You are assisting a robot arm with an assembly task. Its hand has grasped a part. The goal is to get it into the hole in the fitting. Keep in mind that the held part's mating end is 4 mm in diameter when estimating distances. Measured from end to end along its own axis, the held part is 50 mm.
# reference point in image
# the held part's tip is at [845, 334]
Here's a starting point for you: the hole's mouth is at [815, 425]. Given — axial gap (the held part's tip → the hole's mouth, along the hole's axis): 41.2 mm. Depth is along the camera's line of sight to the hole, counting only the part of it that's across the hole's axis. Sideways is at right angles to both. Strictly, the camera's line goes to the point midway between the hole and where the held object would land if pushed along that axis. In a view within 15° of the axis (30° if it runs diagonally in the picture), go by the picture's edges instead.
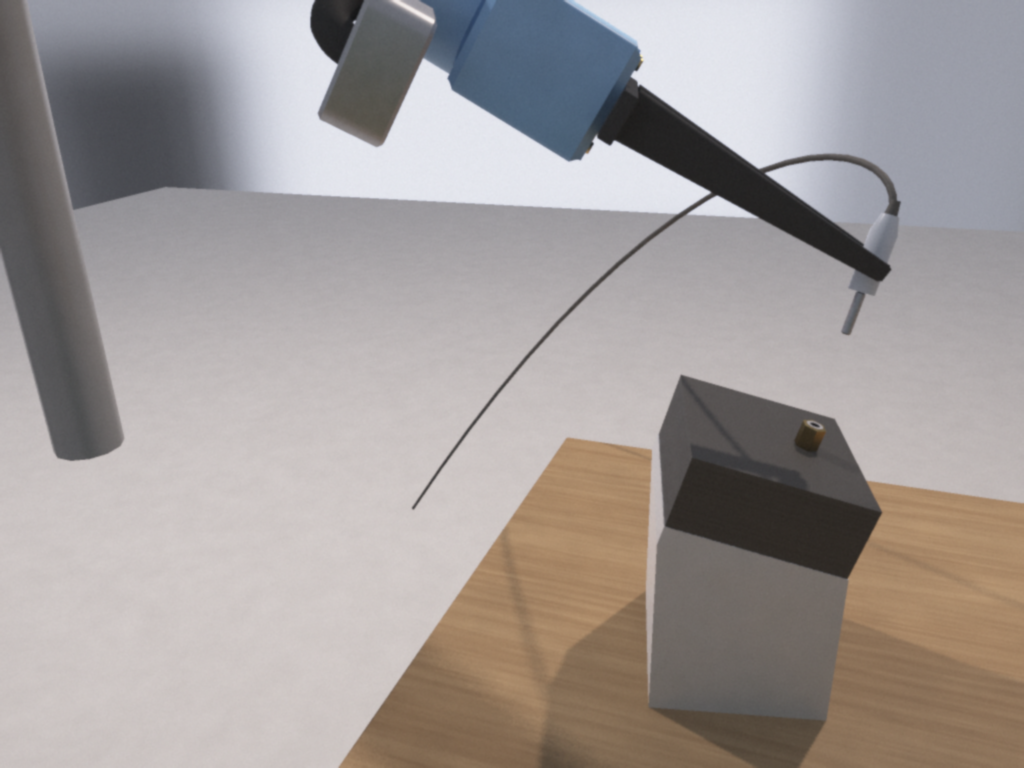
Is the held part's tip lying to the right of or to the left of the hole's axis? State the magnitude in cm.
Left, 0.40 cm
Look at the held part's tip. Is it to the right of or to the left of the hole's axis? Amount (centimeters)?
Left, 0.40 cm
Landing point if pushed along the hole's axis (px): [806, 420]
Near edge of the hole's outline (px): [814, 426]
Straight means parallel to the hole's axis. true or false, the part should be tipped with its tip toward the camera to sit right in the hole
false
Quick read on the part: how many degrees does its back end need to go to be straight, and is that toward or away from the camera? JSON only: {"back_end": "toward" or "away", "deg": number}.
{"back_end": "toward", "deg": 11}
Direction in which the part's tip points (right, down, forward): [-0.28, 0.94, 0.22]
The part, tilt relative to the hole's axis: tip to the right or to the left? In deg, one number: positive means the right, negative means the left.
3
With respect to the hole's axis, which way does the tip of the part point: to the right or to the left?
Right
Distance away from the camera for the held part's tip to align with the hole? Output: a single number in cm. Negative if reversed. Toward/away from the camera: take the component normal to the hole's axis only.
-0.10
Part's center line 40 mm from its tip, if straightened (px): [886, 242]
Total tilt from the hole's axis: 12°
